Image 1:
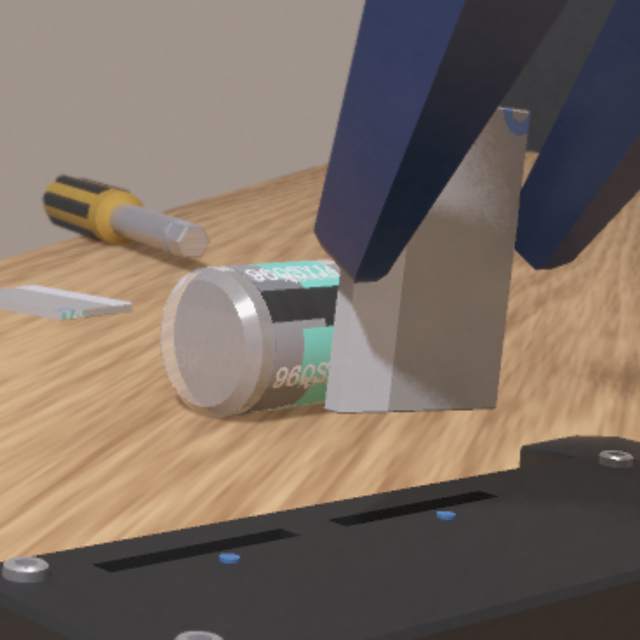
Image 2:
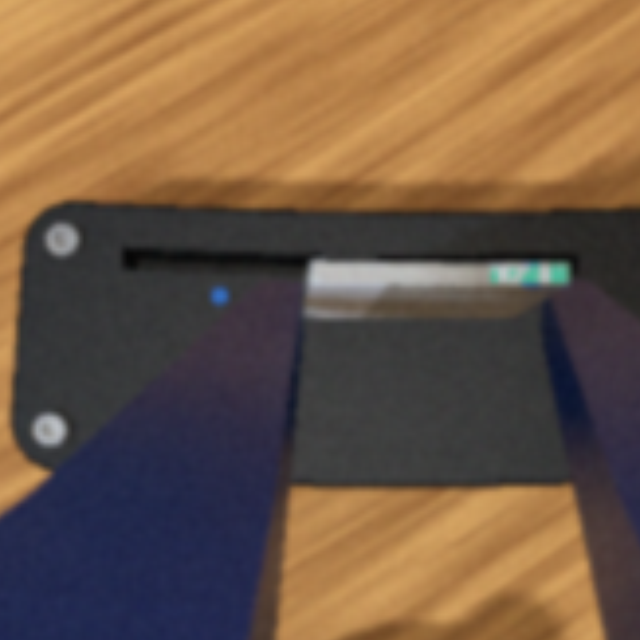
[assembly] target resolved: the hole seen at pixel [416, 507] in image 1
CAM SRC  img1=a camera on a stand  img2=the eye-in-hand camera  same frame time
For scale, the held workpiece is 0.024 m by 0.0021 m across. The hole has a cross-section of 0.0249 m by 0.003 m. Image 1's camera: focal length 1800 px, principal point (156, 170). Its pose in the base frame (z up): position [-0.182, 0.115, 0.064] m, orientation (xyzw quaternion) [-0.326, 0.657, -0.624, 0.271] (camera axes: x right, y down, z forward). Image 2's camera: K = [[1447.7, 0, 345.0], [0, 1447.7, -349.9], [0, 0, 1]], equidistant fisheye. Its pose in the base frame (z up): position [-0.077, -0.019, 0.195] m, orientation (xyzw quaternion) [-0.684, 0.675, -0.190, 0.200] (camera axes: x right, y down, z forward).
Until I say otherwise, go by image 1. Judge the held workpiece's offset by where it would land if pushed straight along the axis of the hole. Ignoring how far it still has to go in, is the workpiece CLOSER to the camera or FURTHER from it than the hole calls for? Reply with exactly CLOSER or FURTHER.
CLOSER
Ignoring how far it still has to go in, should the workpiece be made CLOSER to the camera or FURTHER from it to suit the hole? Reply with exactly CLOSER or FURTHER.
FURTHER
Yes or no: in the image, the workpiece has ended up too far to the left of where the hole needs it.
Yes
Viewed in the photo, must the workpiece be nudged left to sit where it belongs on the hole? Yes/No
No
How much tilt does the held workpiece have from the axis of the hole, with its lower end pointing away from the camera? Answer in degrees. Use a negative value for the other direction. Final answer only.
-3.3
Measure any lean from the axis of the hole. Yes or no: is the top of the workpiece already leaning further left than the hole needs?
no
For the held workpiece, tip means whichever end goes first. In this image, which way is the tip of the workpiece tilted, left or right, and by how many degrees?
Left, 2.9 degrees
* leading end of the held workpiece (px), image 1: (413, 410)
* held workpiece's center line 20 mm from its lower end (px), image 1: (435, 216)
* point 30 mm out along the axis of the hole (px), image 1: (433, 236)
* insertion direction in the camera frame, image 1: [-0.05, 1.00, 0.08]
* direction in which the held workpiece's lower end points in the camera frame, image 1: [-0.11, 0.99, 0.03]
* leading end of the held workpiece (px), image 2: (405, 309)
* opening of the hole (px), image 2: (478, 265)
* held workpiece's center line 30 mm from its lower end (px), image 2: (439, 277)
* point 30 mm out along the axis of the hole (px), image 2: (500, 227)
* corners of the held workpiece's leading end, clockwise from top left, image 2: (298, 298), (510, 300), (510, 318), (298, 316)
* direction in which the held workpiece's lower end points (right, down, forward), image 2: [-0.07, 0.53, 0.85]
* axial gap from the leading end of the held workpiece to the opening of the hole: 1.3 cm
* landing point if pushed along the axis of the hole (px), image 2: (402, 320)
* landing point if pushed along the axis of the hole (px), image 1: (405, 535)
